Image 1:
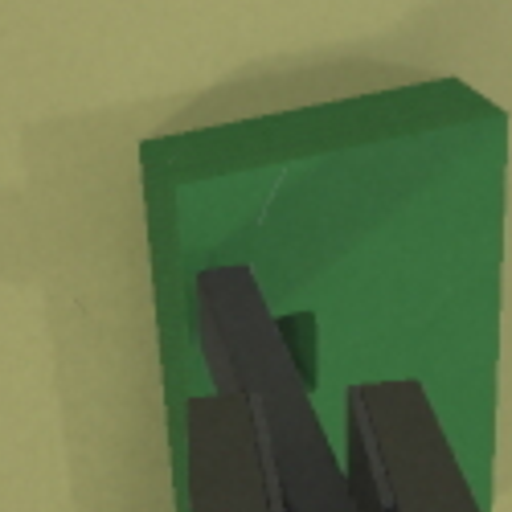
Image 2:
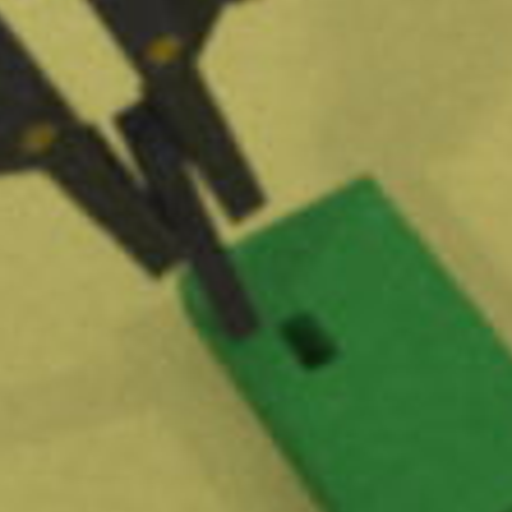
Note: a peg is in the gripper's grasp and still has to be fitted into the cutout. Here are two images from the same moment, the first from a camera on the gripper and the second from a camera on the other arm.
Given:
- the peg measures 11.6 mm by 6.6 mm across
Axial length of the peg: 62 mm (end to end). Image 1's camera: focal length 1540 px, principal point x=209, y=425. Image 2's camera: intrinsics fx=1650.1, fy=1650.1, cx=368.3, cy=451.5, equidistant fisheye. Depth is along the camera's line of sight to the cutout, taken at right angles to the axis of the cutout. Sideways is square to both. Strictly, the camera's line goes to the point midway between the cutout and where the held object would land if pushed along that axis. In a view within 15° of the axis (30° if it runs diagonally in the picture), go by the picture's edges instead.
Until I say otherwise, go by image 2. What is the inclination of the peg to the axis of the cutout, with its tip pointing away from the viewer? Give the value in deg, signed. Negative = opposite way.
3.6
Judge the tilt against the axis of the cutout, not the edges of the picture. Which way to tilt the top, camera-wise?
Away from the camera.
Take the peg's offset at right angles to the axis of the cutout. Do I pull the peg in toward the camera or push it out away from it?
Pull it in toward the camera, 6.1 mm.
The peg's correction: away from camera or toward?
Toward the camera.
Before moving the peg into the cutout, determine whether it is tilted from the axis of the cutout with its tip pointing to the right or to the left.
Right
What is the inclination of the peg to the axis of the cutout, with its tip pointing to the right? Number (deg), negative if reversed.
8.6
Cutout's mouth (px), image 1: x=290, y=357
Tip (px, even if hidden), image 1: x=224, y=307
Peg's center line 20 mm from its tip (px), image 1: x=258, y=392
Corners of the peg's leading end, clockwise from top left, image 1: x=200, y=271, x=244, y=266, x=247, y=341, x=204, y=346
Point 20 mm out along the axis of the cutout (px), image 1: x=355, y=437
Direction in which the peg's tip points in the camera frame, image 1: [-0.18, -0.53, 0.83]
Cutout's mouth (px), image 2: x=308, y=340
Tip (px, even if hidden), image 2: x=235, y=315
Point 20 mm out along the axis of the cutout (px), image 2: x=302, y=279
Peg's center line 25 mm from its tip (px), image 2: x=201, y=248
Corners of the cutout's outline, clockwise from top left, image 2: x=273, y=326, x=307, y=307, x=343, y=355, x=308, y=374
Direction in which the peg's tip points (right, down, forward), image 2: [0.16, 0.39, 0.91]
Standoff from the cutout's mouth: 2.2 mm
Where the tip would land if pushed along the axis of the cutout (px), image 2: x=236, y=322
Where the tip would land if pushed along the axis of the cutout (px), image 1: x=218, y=299
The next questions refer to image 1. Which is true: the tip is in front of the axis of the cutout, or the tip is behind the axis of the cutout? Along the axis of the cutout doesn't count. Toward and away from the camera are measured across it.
In front
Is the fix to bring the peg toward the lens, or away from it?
Away from the lens, 13.8 mm.
